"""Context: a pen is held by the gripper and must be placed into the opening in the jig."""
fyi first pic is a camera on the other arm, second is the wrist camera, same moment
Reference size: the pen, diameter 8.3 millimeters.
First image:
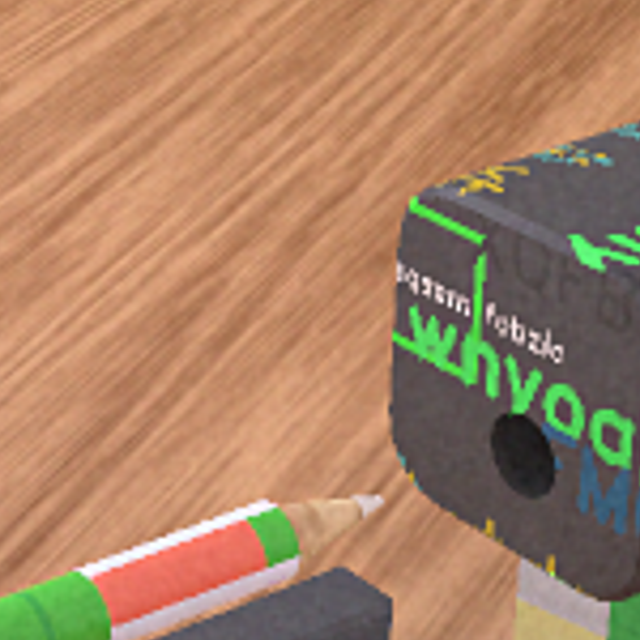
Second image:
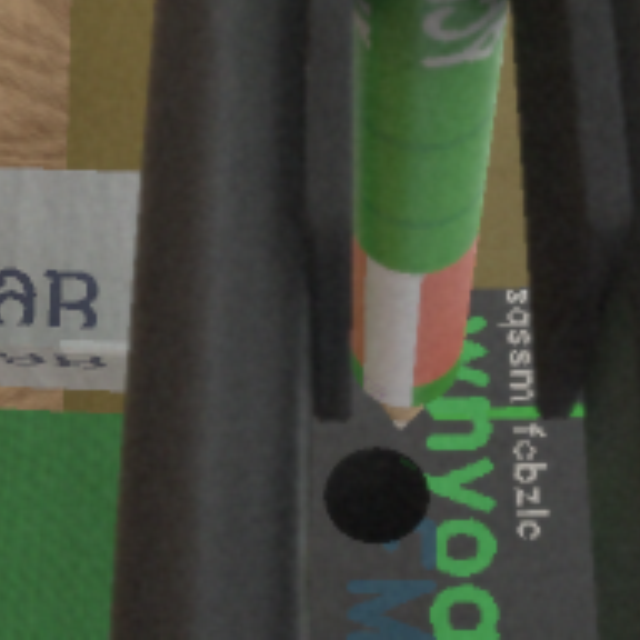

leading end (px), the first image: (380, 499)
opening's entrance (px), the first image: (522, 455)
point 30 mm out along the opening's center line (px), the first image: (308, 537)
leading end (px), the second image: (400, 423)
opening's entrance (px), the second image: (376, 495)
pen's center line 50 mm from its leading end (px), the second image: (421, 122)
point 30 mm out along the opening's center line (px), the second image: (382, 376)
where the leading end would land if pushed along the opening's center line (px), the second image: (395, 500)
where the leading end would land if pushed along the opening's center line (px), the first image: (527, 443)

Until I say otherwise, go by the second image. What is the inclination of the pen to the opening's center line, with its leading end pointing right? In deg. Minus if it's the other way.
0
